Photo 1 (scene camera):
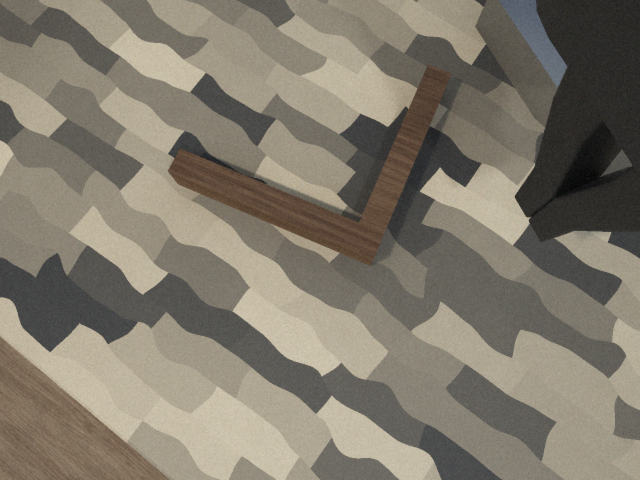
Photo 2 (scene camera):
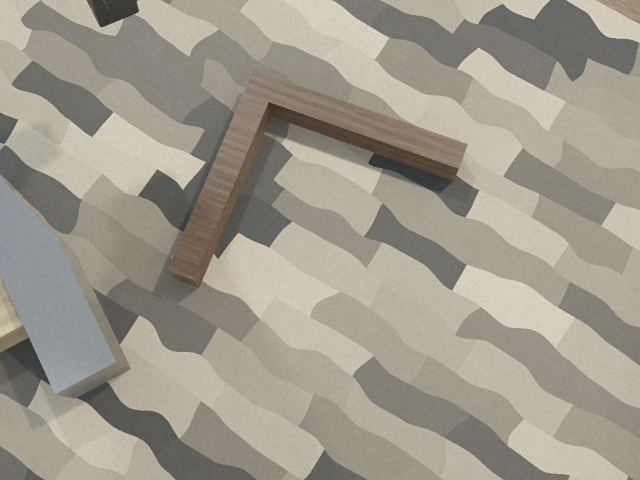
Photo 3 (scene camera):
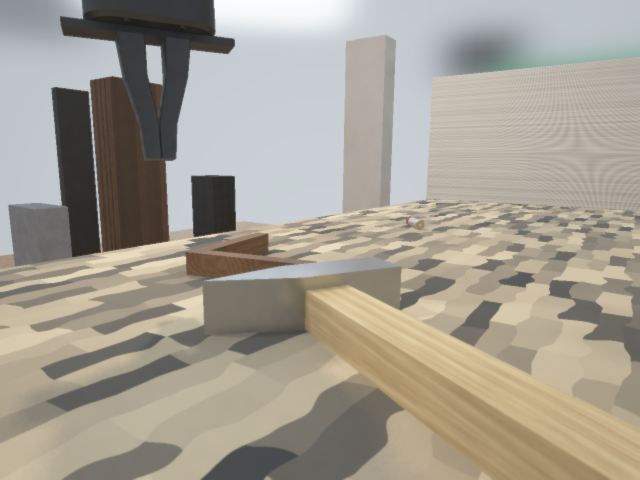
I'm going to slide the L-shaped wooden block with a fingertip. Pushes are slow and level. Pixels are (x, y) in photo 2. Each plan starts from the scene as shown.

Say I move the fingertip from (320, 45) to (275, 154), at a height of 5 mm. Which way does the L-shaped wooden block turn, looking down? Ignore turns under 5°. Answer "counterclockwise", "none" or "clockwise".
counterclockwise

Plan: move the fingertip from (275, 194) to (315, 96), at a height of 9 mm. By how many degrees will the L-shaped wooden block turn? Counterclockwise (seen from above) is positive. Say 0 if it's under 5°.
0

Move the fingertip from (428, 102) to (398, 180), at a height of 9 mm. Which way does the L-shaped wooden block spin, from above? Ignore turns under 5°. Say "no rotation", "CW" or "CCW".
CW

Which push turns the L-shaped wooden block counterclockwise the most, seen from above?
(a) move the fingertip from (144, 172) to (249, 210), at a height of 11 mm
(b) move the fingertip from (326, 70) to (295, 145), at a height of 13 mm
(a)

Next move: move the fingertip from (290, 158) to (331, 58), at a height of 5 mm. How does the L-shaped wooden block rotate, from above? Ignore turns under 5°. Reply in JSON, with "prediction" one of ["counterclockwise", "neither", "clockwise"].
{"prediction": "neither"}

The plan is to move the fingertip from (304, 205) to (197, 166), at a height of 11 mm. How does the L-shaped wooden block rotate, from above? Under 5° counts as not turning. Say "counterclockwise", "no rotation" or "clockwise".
clockwise
